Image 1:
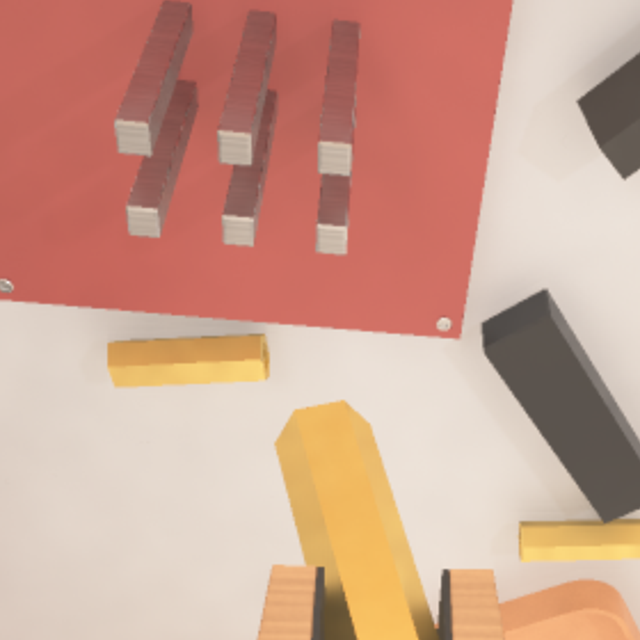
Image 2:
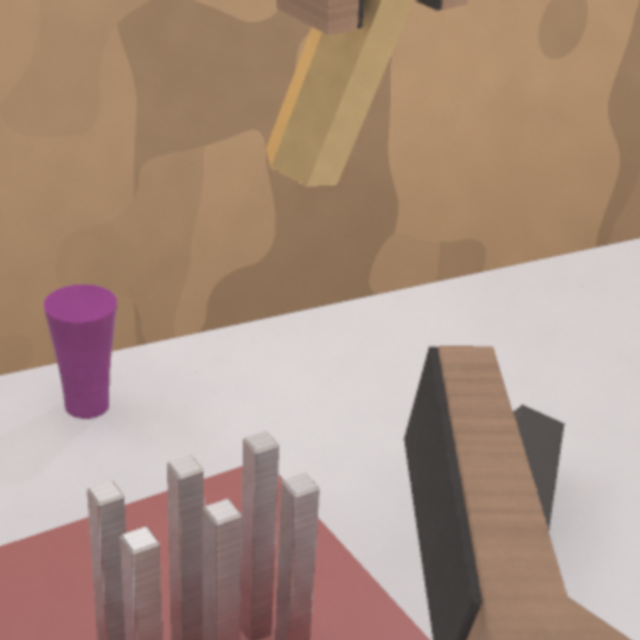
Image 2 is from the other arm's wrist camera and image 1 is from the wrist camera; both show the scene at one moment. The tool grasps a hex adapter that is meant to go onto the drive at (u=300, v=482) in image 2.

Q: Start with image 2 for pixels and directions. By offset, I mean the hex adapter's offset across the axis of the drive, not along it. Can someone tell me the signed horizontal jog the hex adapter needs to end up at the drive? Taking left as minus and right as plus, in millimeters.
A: +3 mm
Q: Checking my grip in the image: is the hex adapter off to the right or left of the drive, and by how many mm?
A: Left, 3 mm
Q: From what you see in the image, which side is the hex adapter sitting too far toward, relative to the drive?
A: The left
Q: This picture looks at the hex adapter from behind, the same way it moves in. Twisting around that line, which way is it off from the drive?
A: Counterclockwise.
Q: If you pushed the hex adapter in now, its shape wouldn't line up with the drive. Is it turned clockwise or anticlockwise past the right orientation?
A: It's turned anticlockwise past it.
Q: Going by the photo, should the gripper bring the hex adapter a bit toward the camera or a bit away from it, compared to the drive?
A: A bit toward the camera, 8 mm.
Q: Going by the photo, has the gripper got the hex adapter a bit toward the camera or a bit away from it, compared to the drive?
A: A bit away from the camera, 8 mm.
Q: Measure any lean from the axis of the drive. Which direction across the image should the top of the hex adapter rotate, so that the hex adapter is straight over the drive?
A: Left
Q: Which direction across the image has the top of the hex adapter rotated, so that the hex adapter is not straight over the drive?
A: Right
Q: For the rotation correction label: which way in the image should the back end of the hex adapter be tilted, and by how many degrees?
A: Left, 18°
